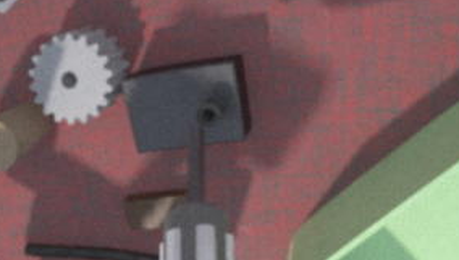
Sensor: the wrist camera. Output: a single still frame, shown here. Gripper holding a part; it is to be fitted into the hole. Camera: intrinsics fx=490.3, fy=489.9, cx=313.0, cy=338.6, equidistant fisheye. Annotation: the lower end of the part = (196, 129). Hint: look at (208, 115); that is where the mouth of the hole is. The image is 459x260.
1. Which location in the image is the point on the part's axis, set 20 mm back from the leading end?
(196, 179)

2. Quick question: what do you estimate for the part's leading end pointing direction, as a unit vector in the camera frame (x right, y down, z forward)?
[-0.10, -0.96, 0.24]

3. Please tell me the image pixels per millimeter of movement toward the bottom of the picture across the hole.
2.6

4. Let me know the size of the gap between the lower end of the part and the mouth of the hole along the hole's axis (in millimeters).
18.9

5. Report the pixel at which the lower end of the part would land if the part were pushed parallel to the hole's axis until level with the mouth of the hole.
(209, 113)

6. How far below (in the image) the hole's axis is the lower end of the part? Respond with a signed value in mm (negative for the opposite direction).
-0.8

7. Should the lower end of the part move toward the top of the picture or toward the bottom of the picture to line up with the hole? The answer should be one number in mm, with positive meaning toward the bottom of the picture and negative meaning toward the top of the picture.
0.8

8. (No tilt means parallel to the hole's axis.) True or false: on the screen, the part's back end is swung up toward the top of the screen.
False

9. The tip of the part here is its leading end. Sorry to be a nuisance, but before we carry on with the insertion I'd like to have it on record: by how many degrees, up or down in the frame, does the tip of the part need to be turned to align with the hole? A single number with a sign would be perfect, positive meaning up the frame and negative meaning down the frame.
-33°

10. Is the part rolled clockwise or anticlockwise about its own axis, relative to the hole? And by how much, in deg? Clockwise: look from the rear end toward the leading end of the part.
Unclear from this view: probably between 32 deg clockwise and 4 deg clockwise. A closer look or another angle would help.
